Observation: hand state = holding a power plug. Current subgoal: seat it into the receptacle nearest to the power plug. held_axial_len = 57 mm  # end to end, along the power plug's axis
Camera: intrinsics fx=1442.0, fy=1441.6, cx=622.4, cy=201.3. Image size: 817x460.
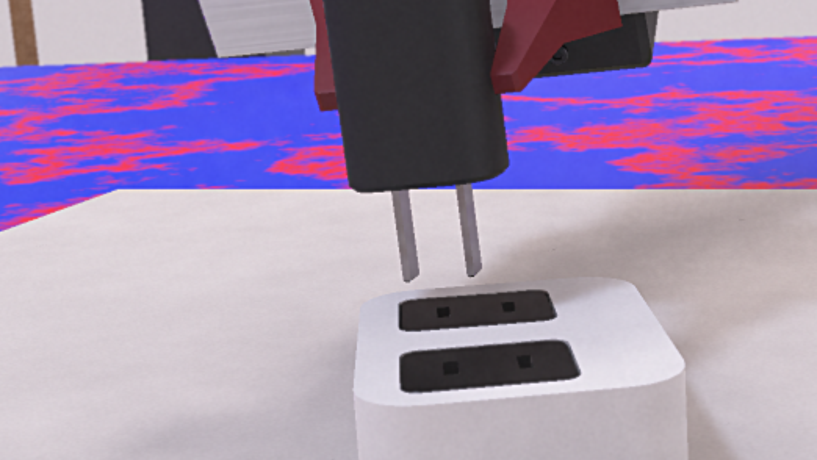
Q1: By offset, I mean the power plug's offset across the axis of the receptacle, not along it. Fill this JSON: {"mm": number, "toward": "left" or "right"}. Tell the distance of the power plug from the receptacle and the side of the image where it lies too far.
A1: {"mm": 5.9, "toward": "left"}

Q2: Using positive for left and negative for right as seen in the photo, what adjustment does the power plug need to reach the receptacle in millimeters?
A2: -5.9 mm

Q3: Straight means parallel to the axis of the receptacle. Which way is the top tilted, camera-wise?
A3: Away from the camera.

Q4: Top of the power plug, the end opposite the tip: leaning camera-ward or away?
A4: Away

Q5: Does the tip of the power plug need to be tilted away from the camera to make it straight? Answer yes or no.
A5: yes

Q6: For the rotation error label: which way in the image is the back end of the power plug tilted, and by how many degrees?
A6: Left, 4°

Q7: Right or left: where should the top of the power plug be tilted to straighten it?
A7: right
